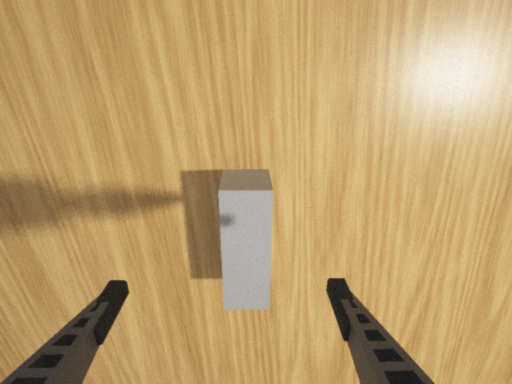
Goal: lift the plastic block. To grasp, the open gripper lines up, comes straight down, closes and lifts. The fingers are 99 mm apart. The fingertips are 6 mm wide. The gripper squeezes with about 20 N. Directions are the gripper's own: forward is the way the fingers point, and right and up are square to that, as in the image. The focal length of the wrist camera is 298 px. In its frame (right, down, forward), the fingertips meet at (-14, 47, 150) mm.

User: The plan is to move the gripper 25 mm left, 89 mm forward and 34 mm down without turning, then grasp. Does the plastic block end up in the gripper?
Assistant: No

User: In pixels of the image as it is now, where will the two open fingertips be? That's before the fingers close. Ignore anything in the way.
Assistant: (144, 245) and (266, 244)
